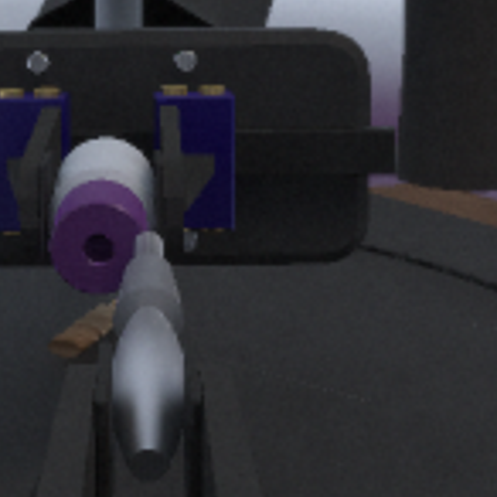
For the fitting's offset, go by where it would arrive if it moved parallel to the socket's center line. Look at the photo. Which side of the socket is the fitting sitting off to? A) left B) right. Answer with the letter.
B
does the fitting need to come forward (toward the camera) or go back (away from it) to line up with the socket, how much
back, 1 mm
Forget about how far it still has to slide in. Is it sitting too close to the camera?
Yes
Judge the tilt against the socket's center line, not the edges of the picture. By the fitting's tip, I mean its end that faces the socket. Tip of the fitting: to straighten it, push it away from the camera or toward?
Away
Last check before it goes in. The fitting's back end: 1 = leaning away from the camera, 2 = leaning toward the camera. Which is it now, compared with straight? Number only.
1
